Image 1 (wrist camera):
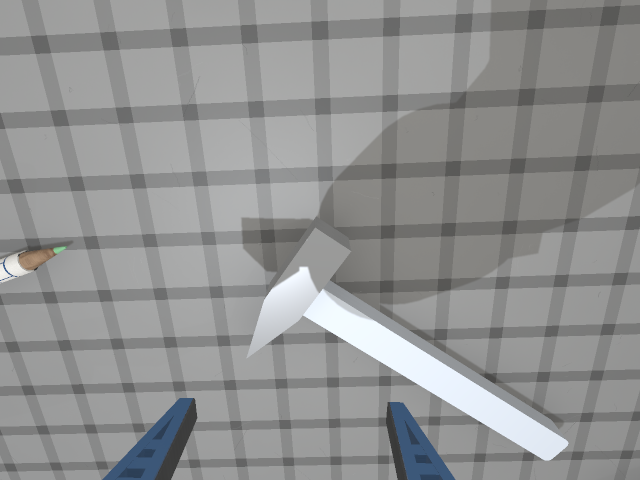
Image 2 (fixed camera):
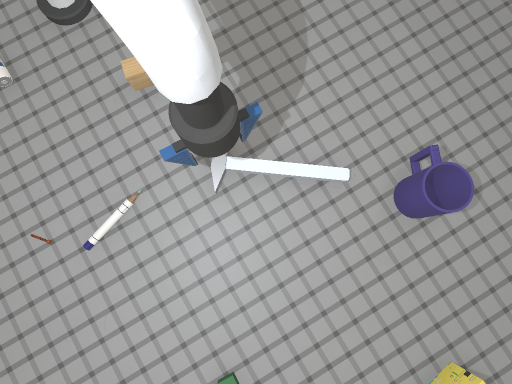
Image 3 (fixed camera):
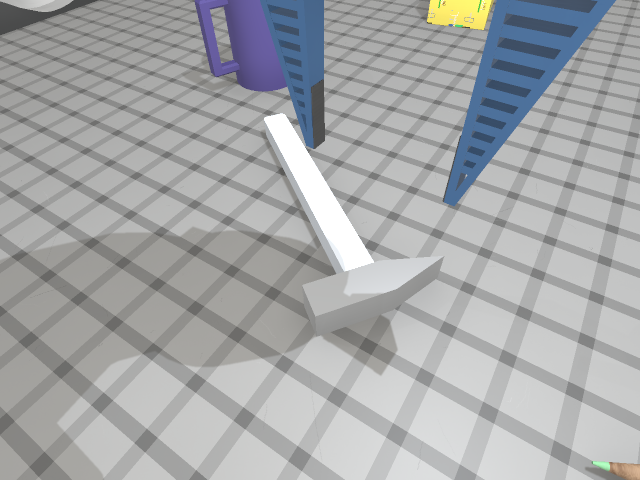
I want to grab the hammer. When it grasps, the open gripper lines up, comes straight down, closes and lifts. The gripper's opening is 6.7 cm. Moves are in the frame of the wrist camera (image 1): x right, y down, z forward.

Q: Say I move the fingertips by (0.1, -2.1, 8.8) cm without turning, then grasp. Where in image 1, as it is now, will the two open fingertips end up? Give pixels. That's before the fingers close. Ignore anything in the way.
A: (249, 304) and (361, 306)

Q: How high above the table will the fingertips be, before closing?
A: 0.7 cm

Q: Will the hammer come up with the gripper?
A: No.

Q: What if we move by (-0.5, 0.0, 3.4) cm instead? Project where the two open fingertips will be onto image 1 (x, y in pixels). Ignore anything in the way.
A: (210, 372) and (360, 375)

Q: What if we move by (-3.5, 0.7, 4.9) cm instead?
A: (159, 375) and (297, 377)

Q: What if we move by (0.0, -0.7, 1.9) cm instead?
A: (212, 369) and (378, 372)

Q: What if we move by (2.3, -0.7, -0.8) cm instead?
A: (258, 399) and (462, 403)
